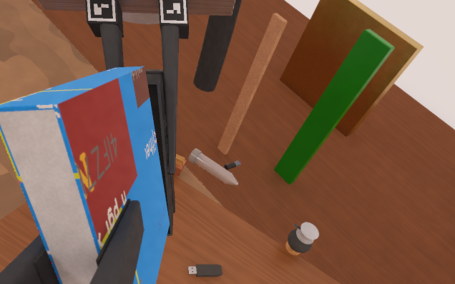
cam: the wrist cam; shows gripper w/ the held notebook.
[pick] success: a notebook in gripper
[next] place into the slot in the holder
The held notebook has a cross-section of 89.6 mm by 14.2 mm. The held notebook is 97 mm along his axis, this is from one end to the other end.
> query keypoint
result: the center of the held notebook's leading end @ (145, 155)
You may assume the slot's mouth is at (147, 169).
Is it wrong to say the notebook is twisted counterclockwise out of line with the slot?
No
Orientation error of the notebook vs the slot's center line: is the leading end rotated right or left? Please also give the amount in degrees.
right, 6°
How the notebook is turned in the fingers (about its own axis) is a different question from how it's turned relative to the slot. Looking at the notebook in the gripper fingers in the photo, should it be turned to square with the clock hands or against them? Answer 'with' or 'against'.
with
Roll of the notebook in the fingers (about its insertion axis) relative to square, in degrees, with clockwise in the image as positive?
-2°
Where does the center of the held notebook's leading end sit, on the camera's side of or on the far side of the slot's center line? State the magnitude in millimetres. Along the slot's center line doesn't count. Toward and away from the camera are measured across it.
camera's side, 11.5 mm
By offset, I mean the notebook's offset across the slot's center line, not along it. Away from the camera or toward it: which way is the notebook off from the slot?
toward
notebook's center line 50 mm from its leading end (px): (123, 195)
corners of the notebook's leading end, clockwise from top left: (115, 67), (144, 66), (169, 223), (146, 225)
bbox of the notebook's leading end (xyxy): [115, 66, 169, 225]
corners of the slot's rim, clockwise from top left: (118, 84), (156, 84), (170, 233), (140, 235)
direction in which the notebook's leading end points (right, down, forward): [-0.06, -0.48, 0.88]
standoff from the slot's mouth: 8.9 mm
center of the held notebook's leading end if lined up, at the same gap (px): (146, 175)
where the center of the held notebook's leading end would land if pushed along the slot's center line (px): (147, 150)
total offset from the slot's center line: 11.9 mm
